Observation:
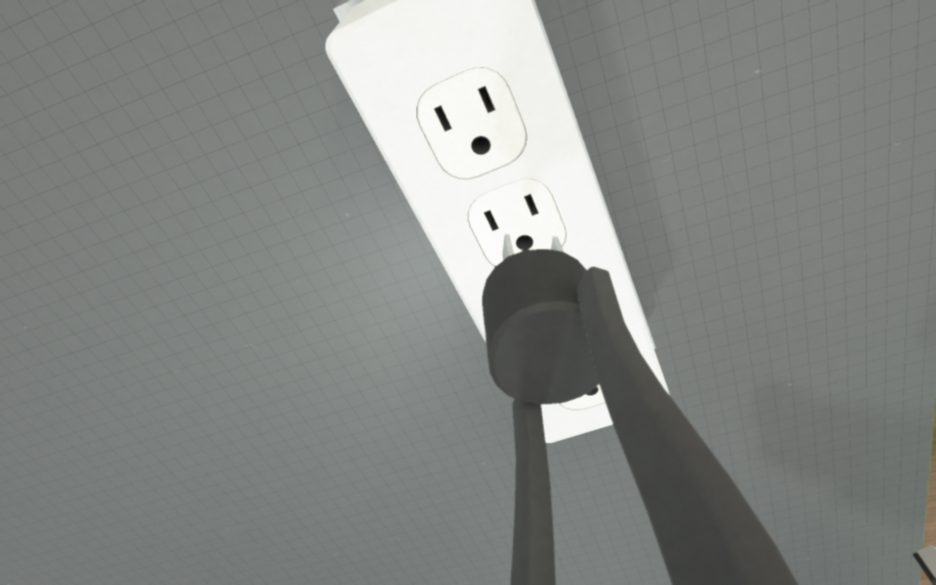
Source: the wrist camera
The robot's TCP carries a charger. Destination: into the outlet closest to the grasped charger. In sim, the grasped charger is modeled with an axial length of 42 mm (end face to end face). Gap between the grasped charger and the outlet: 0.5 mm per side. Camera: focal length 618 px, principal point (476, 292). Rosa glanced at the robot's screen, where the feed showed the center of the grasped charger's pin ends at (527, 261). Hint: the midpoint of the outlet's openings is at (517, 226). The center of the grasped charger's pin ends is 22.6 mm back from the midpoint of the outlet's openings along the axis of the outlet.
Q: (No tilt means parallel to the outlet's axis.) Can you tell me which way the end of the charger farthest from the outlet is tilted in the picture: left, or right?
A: Right

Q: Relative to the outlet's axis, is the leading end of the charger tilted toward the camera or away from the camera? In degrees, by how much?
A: 2° away

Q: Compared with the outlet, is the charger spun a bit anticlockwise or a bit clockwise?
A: clockwise

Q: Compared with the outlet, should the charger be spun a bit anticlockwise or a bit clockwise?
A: anticlockwise

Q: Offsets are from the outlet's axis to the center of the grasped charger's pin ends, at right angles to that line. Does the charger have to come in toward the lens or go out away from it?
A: out

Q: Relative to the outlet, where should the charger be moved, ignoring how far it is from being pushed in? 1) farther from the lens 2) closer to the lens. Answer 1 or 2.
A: 1

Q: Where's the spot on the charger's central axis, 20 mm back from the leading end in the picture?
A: (537, 302)

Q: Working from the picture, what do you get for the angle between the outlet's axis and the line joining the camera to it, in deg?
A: 29

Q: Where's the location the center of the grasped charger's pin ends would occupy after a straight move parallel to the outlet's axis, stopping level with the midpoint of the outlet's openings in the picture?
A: (520, 221)
